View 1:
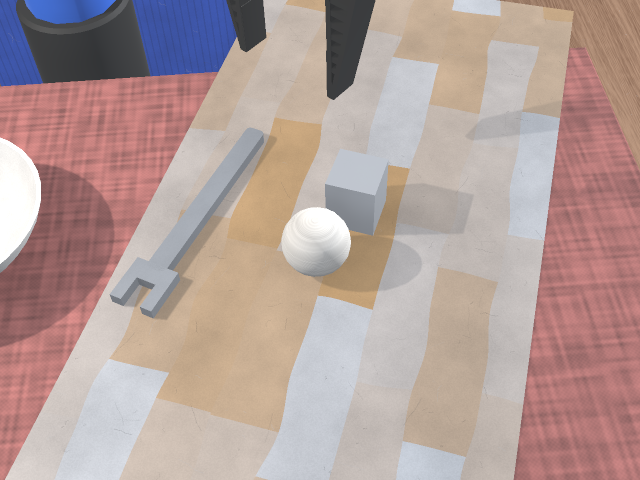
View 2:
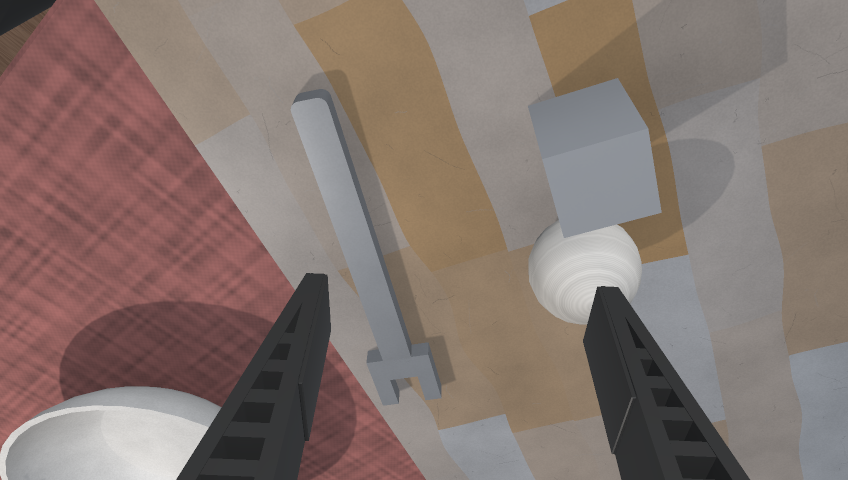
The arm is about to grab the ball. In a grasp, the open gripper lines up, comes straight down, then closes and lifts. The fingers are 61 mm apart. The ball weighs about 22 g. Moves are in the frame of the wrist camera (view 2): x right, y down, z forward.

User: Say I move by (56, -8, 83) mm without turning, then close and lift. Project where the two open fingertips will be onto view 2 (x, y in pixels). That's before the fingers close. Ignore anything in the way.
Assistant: (517, 259) and (683, 266)

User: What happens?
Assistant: It's held firmly, and lifts cleanly.

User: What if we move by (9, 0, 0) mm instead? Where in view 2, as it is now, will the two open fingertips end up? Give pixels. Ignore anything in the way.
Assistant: (365, 302) and (625, 314)

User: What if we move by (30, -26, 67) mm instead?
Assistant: (447, 206) and (625, 214)

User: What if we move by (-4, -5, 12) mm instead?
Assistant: (321, 277) and (561, 287)
